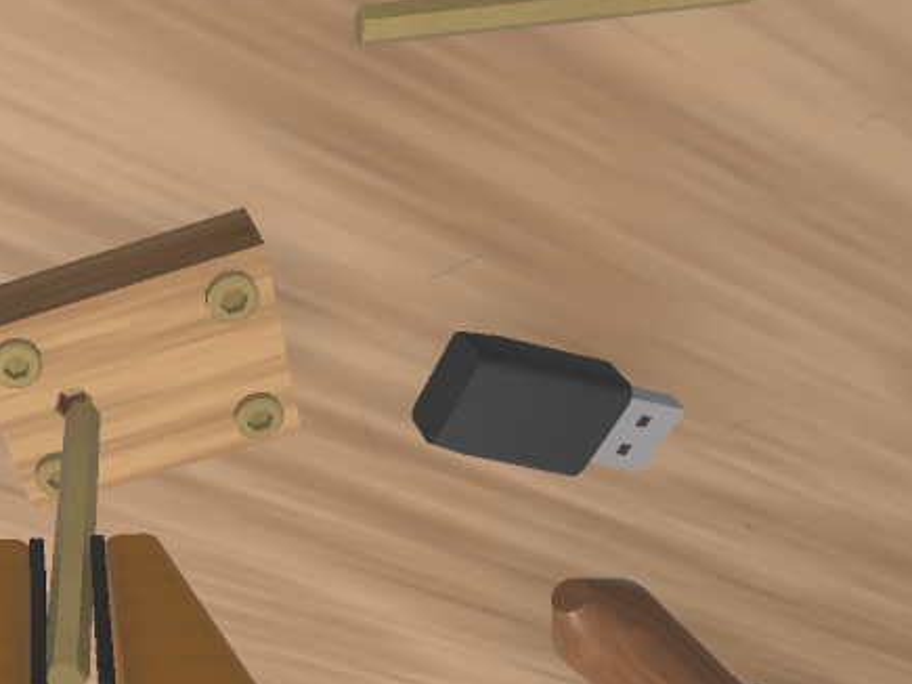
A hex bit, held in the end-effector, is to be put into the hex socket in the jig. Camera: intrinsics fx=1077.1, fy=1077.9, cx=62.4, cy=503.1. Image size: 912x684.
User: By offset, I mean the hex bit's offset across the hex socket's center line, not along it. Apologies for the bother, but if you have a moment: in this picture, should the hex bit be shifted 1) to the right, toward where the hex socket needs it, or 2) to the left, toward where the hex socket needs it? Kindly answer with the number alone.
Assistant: 2
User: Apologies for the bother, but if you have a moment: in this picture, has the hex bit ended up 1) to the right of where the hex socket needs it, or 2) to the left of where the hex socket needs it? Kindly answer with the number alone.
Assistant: 1
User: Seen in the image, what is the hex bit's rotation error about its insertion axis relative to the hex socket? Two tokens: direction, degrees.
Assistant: clockwise 15
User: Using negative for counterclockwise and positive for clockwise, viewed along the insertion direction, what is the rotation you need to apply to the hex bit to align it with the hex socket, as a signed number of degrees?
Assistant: -15°
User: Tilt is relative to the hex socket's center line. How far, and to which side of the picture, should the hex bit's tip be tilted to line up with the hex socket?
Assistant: 8° to the left
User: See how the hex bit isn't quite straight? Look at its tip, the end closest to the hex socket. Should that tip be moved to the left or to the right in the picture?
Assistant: Left
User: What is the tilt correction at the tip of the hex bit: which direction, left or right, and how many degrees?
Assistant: Left, 8°
